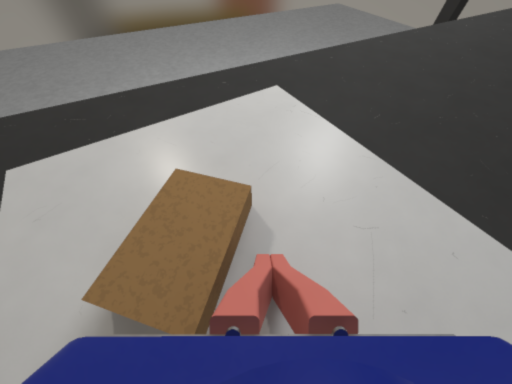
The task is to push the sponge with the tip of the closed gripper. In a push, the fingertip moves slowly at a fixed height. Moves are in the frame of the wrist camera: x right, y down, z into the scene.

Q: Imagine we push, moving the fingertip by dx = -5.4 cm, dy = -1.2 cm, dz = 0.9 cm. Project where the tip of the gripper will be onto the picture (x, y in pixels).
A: [194, 246]

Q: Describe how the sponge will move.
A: It slides along with almost no turn.
